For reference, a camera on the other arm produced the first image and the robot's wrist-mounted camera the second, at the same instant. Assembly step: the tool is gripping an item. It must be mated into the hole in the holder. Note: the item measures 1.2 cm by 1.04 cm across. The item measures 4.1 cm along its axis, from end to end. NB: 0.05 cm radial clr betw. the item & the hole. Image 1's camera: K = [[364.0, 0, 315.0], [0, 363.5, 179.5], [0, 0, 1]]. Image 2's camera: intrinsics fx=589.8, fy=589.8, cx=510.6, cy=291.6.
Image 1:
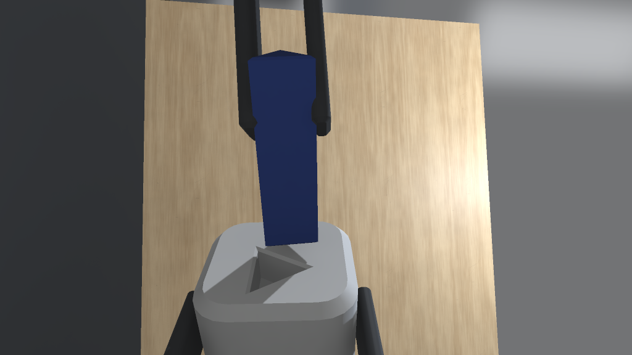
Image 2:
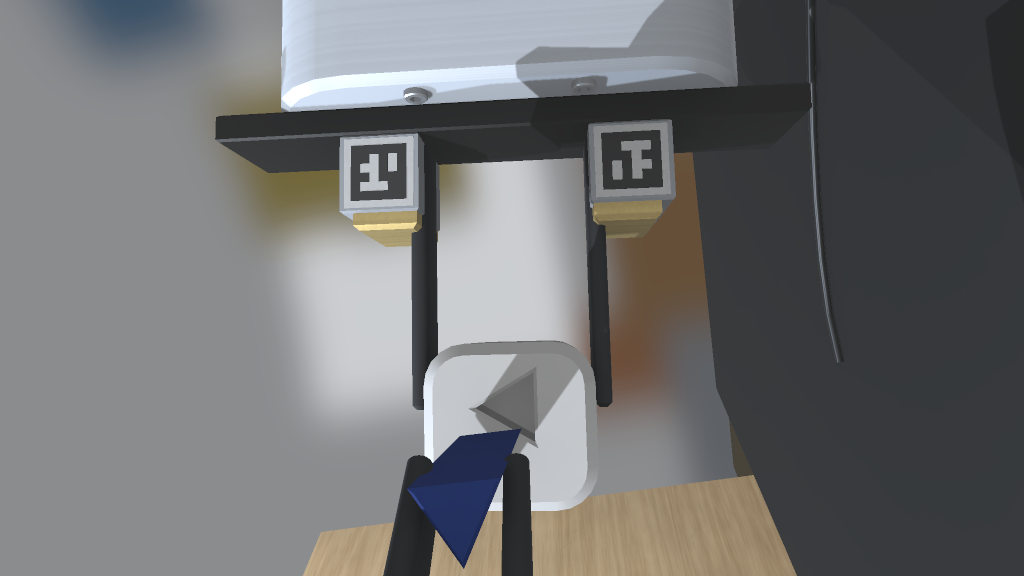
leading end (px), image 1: [291, 236]
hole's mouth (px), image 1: [271, 267]
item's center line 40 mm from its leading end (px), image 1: [281, 60]
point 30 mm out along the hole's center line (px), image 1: [260, 139]
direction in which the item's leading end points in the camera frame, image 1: [0.02, 0.89, 0.45]
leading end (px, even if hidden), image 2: [493, 450]
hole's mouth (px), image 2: [514, 407]
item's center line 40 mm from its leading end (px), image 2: [458, 510]
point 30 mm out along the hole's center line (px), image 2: [499, 432]
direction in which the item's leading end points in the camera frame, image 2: [0.08, 0.08, 0.99]
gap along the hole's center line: 2.7 mm
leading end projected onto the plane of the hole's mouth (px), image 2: [494, 447]
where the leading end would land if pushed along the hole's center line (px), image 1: [291, 246]

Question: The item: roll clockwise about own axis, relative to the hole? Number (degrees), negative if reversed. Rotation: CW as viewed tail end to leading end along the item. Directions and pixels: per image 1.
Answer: +24

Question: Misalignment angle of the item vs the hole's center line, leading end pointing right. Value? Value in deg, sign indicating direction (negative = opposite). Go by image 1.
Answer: 0

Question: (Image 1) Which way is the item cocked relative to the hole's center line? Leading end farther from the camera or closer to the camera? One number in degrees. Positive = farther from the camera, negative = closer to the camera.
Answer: 0

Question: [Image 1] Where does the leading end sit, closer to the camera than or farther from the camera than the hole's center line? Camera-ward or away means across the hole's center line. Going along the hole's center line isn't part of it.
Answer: farther

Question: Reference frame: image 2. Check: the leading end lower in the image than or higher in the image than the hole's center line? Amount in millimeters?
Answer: lower, 7.7 mm

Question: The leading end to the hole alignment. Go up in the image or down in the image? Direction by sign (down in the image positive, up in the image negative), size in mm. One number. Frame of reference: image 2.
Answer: -7.7
